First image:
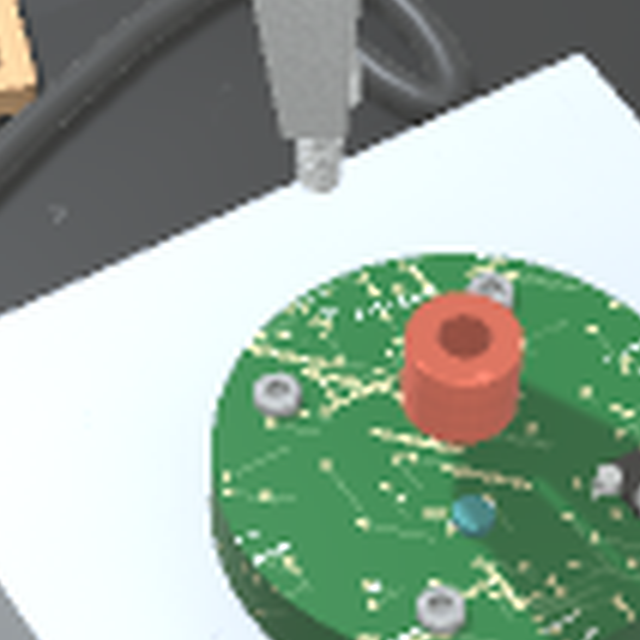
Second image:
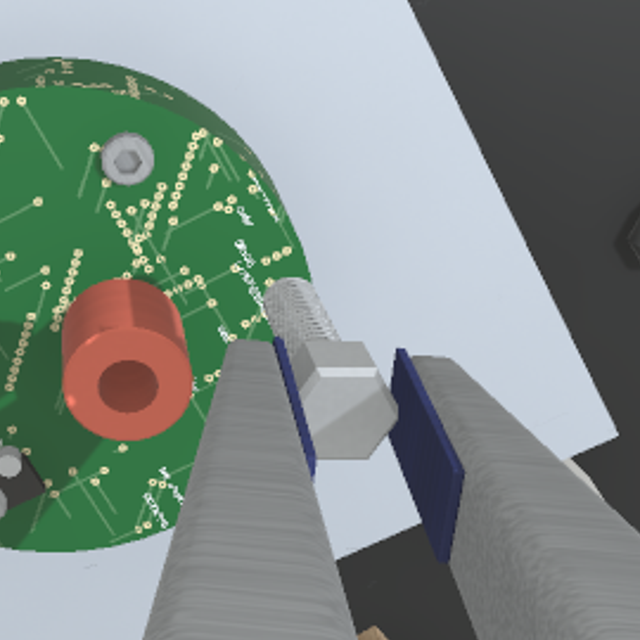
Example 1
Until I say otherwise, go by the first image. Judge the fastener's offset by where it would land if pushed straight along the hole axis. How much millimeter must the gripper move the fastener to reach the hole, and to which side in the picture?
21.2 mm to the right

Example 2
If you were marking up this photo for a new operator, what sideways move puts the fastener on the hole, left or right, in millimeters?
Right, 21.2 mm

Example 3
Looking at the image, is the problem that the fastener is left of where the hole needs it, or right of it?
It's left of it.

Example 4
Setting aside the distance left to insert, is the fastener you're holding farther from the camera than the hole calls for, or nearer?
Farther
